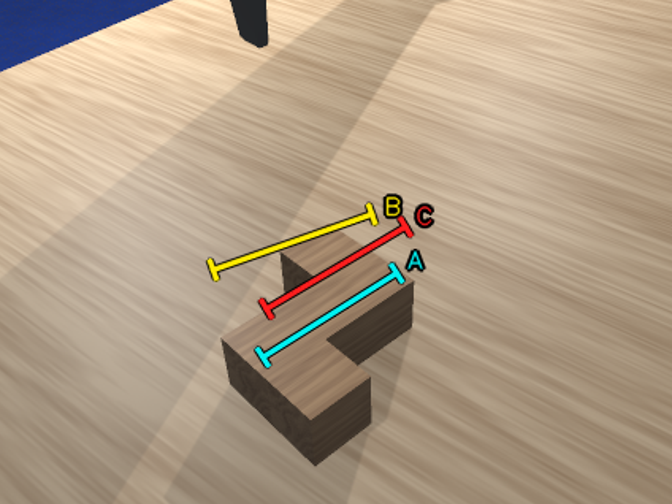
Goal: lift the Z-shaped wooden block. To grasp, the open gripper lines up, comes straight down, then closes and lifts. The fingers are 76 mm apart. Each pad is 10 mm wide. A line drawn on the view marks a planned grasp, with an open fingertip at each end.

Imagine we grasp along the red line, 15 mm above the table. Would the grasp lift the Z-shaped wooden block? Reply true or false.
true
